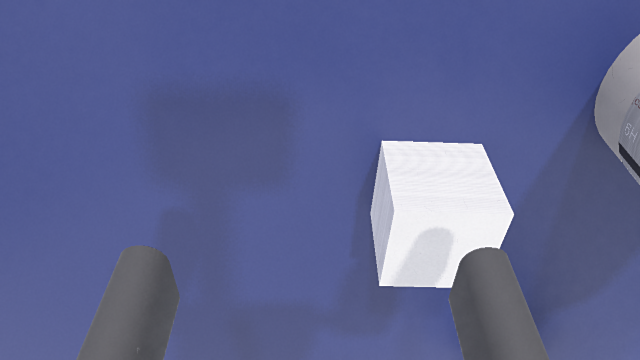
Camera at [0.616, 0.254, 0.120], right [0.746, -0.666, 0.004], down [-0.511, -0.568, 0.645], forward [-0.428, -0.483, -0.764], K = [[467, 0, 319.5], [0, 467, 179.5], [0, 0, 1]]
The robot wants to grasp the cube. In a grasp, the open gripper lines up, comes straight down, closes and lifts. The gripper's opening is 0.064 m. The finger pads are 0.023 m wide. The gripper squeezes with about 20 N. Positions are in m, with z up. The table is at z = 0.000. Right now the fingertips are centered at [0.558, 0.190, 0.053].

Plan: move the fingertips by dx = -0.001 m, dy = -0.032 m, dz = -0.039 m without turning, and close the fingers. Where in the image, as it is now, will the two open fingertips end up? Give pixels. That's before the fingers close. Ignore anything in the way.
[279, 228] and [474, 229]

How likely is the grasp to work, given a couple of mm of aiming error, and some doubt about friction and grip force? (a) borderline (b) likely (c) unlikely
a

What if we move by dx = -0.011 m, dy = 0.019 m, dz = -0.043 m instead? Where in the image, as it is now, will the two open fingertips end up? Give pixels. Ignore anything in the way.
[132, 143] and [354, 145]

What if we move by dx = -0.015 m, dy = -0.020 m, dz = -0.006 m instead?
[207, 319] and [440, 319]

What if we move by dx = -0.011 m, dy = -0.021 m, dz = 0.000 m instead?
[213, 333] and [458, 334]

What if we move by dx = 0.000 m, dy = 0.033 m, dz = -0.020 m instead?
[75, 141] and [356, 143]
